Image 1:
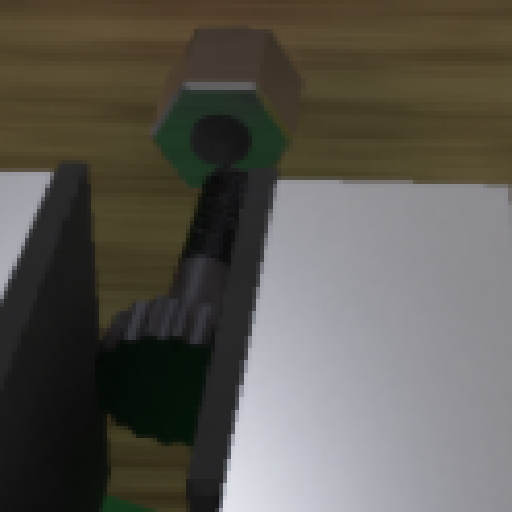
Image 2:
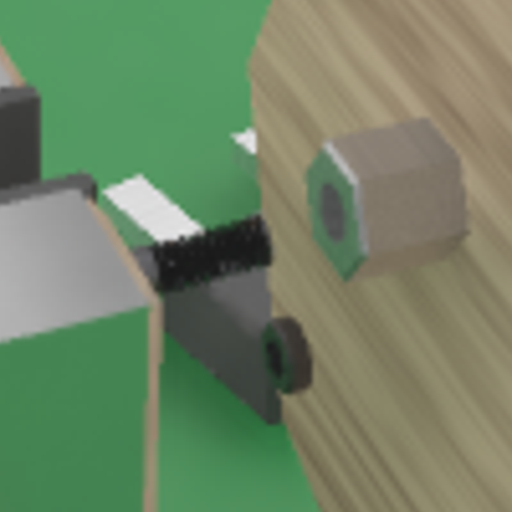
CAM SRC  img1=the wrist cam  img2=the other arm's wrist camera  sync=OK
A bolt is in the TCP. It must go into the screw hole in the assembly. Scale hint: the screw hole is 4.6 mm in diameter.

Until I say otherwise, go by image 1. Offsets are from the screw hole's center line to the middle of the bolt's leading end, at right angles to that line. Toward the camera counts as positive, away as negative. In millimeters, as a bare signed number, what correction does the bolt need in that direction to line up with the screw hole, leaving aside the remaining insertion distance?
-1
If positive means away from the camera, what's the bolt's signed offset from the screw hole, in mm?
-1 mm
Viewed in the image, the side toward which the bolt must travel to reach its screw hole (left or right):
Left
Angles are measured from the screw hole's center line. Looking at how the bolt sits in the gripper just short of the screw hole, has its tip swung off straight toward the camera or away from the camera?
Its tip has swung 8° toward the camera.
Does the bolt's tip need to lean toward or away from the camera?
It needs to lean away from the camera.
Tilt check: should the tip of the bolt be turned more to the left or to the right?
left
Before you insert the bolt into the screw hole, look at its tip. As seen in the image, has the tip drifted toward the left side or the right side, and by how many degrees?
The right side, 3 degrees
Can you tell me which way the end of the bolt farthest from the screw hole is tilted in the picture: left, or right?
Left
